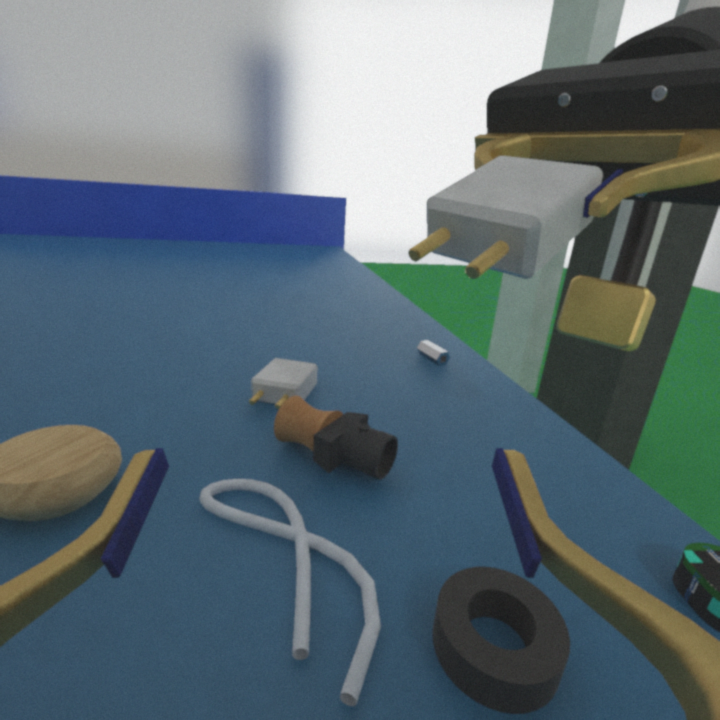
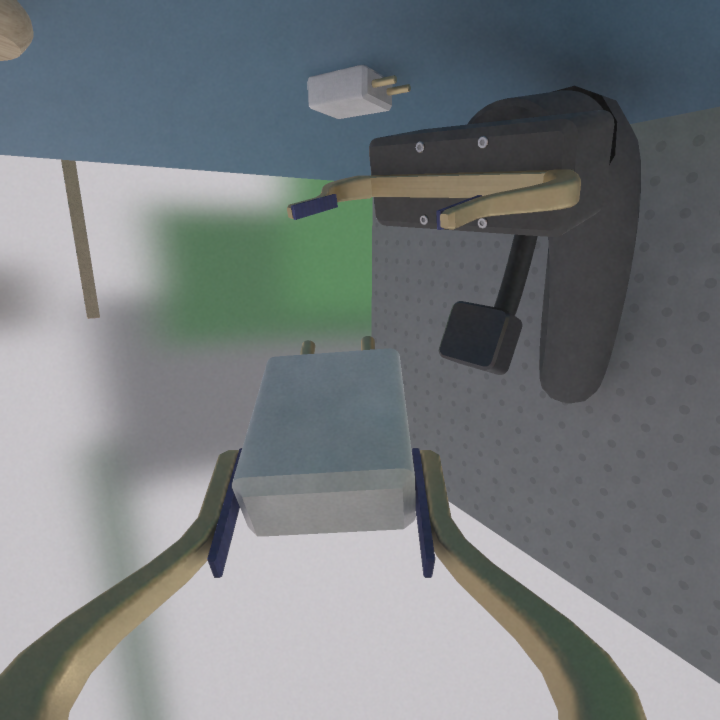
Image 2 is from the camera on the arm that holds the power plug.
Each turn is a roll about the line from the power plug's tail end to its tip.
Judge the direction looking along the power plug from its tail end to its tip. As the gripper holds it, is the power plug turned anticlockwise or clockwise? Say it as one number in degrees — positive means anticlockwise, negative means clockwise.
+5.0
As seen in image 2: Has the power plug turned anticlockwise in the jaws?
Yes
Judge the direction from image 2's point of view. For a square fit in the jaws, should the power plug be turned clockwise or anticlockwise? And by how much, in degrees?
Clockwise, 5.0°
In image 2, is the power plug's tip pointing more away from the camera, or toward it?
Away
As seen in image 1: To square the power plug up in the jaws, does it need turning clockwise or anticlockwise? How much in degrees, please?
Anticlockwise, 5.0°
